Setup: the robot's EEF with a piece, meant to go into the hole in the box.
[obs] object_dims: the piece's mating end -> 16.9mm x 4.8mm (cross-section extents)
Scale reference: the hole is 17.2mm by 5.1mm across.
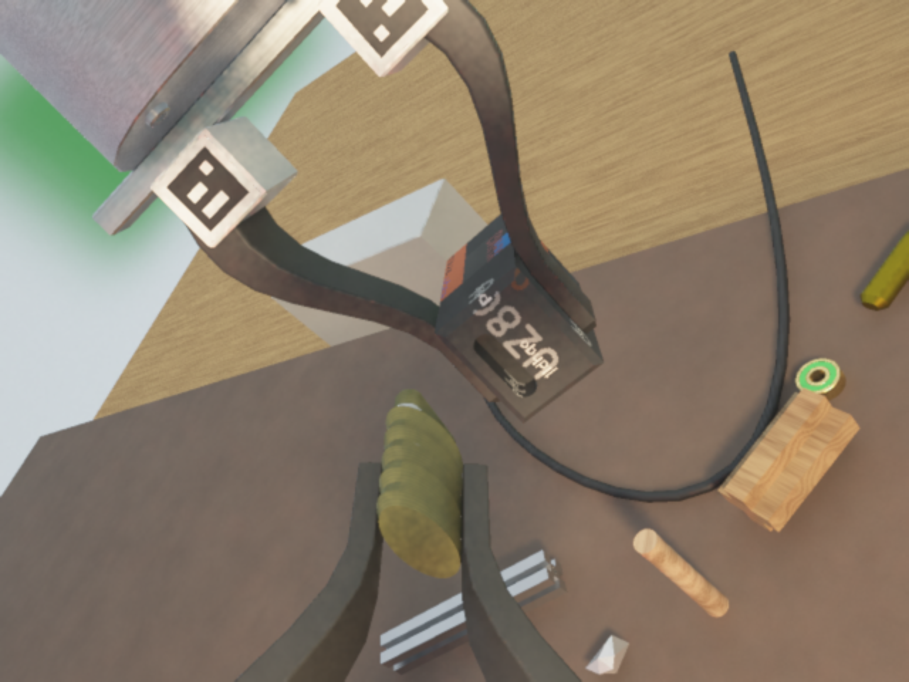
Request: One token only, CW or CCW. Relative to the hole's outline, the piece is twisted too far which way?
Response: CW
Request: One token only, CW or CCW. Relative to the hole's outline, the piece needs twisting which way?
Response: CCW
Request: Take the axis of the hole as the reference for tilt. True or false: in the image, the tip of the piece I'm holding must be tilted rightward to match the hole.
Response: True
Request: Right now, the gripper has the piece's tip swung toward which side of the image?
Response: Left
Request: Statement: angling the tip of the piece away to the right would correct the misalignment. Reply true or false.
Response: true
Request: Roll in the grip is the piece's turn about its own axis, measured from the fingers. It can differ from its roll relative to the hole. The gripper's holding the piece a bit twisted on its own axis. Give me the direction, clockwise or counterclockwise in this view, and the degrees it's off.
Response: Counterclockwise, 30°
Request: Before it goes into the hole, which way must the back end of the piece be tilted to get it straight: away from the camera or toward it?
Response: The back end must be tilted 13° toward the camera.
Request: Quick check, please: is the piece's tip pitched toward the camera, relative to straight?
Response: Yes
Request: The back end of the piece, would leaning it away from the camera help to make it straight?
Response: No
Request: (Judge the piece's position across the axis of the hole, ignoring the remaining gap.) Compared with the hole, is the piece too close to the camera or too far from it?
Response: Too far
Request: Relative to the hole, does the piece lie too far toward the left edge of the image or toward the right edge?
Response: It lies too far toward the left edge.
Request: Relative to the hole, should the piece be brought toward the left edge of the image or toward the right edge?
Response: It should be brought toward the right edge.
